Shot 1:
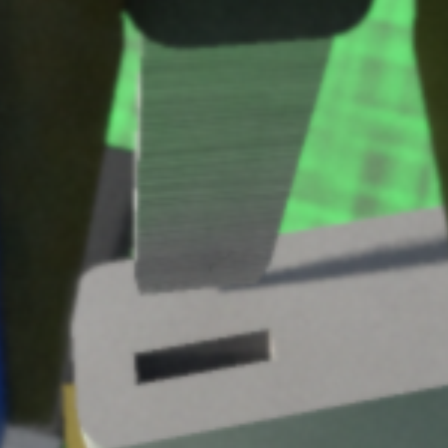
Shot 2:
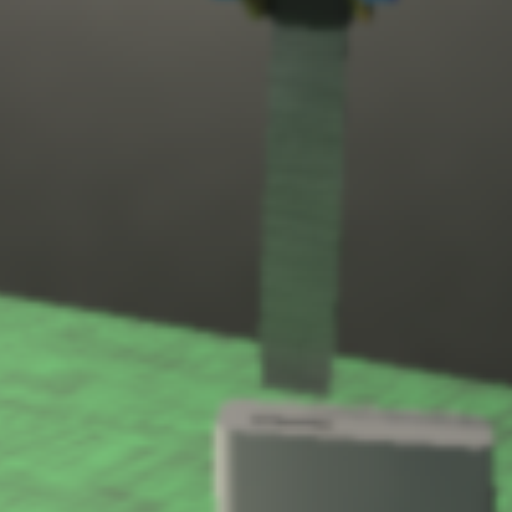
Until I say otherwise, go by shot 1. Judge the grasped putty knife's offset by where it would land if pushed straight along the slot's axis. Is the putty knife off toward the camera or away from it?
away
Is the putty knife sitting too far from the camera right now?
Yes
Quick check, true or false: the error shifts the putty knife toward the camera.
False
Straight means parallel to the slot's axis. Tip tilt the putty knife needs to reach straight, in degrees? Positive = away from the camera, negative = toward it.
-6°
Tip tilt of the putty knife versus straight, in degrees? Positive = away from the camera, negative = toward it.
+6°
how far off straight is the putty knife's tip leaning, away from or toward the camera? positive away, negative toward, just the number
+6°
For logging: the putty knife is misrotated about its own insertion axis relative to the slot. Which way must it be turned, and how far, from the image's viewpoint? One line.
counterclockwise 3 degrees
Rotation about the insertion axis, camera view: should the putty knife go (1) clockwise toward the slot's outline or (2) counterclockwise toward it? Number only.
2
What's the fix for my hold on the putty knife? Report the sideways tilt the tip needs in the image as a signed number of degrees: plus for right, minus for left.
4°
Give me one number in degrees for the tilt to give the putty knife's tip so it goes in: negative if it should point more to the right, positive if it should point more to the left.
-4°
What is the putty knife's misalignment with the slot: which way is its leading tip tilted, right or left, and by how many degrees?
Left, 4 degrees
